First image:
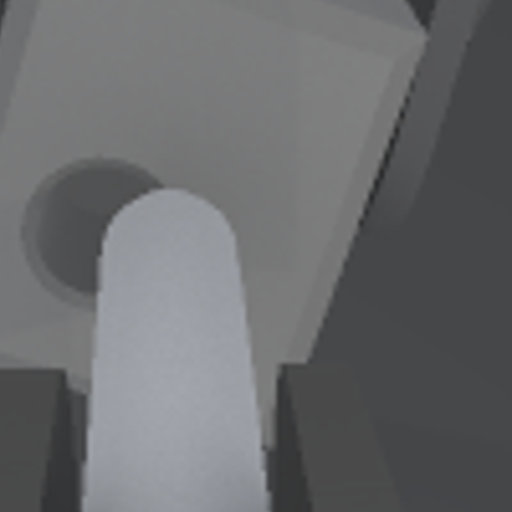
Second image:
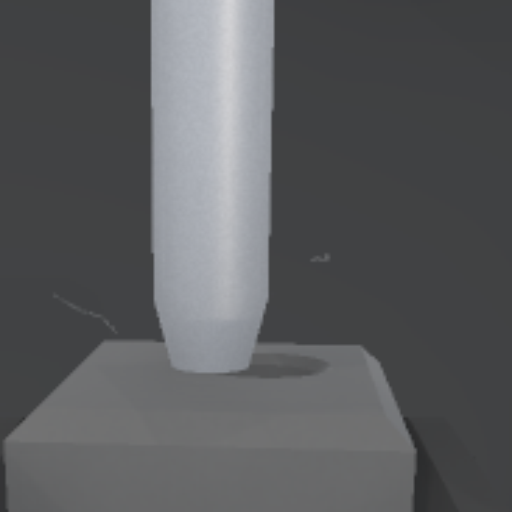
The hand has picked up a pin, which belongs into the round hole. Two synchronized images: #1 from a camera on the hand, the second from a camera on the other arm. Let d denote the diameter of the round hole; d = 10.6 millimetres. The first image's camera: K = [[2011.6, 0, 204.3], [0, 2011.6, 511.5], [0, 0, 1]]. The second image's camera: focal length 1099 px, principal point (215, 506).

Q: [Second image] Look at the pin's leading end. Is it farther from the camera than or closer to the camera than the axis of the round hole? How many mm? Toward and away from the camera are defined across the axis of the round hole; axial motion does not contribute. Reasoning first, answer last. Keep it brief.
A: The second image: tip at (210, 365), round hole at (264, 364)
The first image: tip at (169, 232), round hole at (101, 235)
Let g be the gap along the axis, d the offset away from the second image's camera, and s the offset to the right in the second image
s ≈ -5.0 mm
In the second image it looks -0.2 mm out along the axis: 0.98 g + 0.18 d = -0.2
In the first image it looks -0.7 mm out along the axis: 0.3 g + 0.94 d - 0.17 s = -0.7
Solving: g = 0.1 mm, d = -1.7 mm
Final answer: 1.7 mm closer
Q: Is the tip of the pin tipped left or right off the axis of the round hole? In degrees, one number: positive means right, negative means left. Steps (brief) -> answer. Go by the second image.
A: Tip at (210, 365)
20 mm back along its center line: (211, 138)
If it were straight, that would be at (212, 138)
The difference has a component of 0.3 px left
At about 11.53 px/mm, that's 0.3 / 11.53 = 0.0 mm
Its rear end leans asin(0.0 / 20) = 0° that way
Final answer: 0
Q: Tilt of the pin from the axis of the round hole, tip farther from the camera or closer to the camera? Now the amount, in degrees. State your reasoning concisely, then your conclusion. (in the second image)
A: If it were straight, the pin would be seen about 79° from end-on
It's seen about 79° from end-on
Its rear end leans 79 - 79 = 0°
Final answer: 0°
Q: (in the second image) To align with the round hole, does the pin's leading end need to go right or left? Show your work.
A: Tip at (210, 365), round hole at (264, 364)
Gap along the axis ≈ 0.2 mm
Pushed straight in, it lands at (210, 367)
Its miss has a component of 54.0 px left
Scale that way ≈ 10.75 px/mm
Offset = 54.0 / 10.75 = 5.0 mm
Final answer: right
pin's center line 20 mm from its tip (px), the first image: (171, 319)
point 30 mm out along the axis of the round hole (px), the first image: (90, 373)
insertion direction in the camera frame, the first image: [-0.02, -0.42, 0.91]
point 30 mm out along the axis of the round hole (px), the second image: (272, 17)
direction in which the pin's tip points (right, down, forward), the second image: [-0.01, 0.95, 0.31]
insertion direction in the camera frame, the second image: [-0.01, 0.95, 0.31]
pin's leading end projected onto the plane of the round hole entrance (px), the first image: (169, 232)
